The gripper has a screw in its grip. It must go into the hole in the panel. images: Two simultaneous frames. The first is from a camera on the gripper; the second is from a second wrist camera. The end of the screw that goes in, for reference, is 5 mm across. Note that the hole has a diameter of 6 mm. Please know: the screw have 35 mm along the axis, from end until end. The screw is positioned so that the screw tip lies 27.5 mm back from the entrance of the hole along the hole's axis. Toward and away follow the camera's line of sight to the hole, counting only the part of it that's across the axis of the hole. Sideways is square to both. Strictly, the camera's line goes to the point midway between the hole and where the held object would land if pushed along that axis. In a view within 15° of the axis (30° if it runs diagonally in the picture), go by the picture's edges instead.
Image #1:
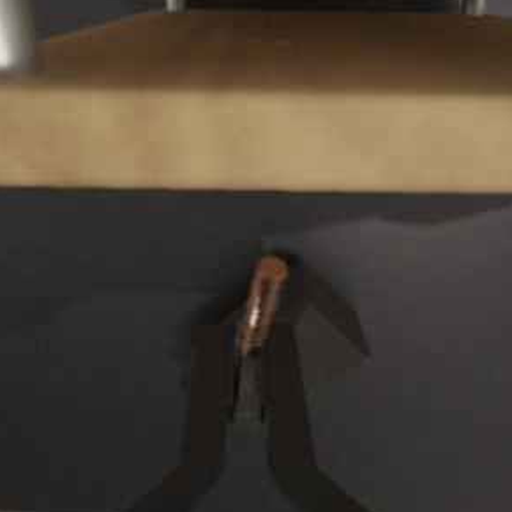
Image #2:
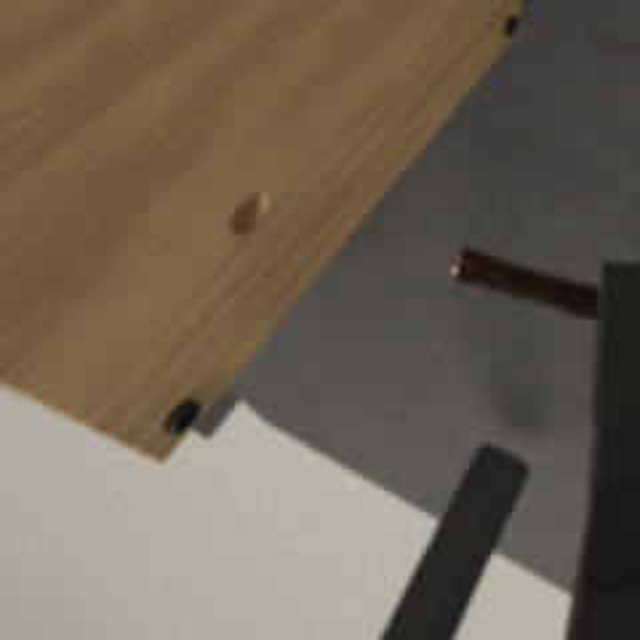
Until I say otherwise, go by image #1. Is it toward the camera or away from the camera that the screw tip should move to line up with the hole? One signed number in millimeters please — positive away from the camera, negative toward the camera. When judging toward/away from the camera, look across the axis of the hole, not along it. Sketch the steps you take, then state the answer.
Image #1: tip at [272, 267], hole at [267, 99]
Image #2: tip at [457, 263], hole at [250, 213]
Let g be the gap along the axis, d the offset away from image #1's camera, and s the offset to the right in image #1
s ≈ 1.6 mm
In image #1 it looks 25.6 mm out along the axis: 0.97 g - 0.22 d = 25.6
In image #2 it looks -5.5 mm across the axis (down is positive): -0.97 d - 0.22 s = -5.5
Solving: g = 27.6 mm, d = 5.3 mm
Final answer: -5.3
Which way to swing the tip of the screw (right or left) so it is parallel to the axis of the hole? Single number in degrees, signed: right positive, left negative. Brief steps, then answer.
Tip at [272, 267]
30 mm back along its center line: [243, 369]
If it were straight, that would be at [266, 400]
The difference has a component of 24.9 px left
At about 5.17 px/mm, that's 24.9 / 5.17 = 4.8 mm
Its rear end leans asin(4.8 / 30) = 9° that way, so its tip points right
Final answer: -9
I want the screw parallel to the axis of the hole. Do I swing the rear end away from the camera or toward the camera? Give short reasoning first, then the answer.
Tip at [272, 267]
30 mm back along its center line: [243, 369]
If it were straight, that would be at [266, 400]
The difference has a component of 25.5 px away from the camera
At about 4.12 px/mm, that's 25.5 / 4.12 = 6.2 mm
Its rear end leans asin(6.2 / 30) = 12° that way, so its tip points toward the camera
Final answer: toward
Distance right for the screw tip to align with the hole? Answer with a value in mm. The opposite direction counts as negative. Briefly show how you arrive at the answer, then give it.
Tip at [272, 267], hole at [267, 99]
Gap along the axis ≈ 27.5 mm
Pushed straight in, it lands at [281, 90]
Its miss has a component of 13.2 px right
Scale that way ≈ 8.06 px/mm
Offset = 13.2 / 8.06 = 1.6 mm
Final answer: -1.6
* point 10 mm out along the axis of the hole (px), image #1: [265, 176]
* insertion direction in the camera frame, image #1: [0.01, -0.89, -0.45]
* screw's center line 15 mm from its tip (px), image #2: [574, 297]
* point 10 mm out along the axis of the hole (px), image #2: [315, 246]
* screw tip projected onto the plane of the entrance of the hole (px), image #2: [275, 175]
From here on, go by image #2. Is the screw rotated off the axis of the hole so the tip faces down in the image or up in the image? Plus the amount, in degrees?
down, 9°
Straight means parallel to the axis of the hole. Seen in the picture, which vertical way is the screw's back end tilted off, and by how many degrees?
Up, 9°
